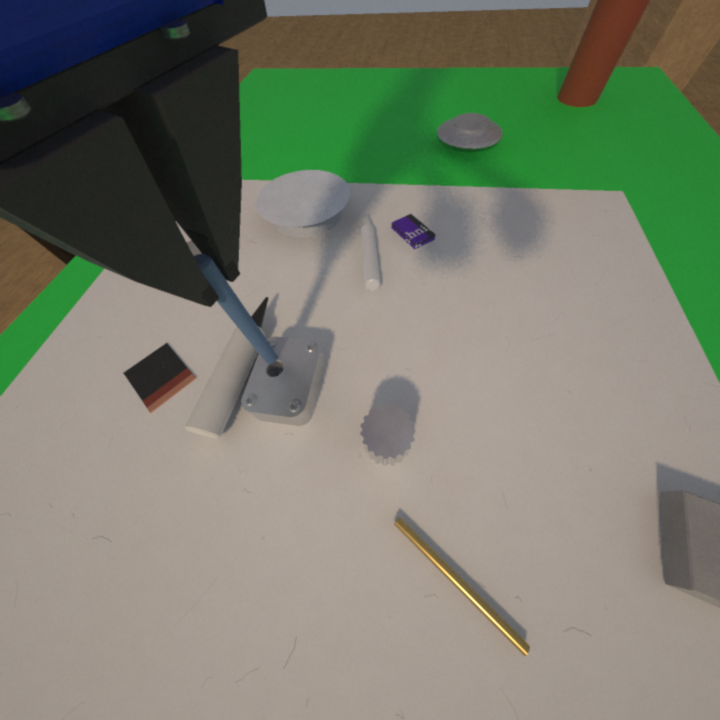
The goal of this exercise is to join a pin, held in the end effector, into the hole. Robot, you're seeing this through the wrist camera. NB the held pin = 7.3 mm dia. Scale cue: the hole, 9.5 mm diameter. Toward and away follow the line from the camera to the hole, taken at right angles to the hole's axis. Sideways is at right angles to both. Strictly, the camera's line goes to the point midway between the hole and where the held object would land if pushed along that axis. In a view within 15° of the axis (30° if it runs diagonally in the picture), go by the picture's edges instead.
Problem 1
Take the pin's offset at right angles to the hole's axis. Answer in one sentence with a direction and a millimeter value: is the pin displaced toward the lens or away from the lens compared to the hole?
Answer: It is displaced 6.1 mm away from the lens.

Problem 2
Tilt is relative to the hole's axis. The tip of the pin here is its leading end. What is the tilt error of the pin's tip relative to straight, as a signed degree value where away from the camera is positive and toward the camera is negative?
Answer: +2°

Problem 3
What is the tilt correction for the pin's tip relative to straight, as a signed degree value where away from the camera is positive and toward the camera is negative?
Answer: -2°

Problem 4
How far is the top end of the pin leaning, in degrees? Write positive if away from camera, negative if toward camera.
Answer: -2°
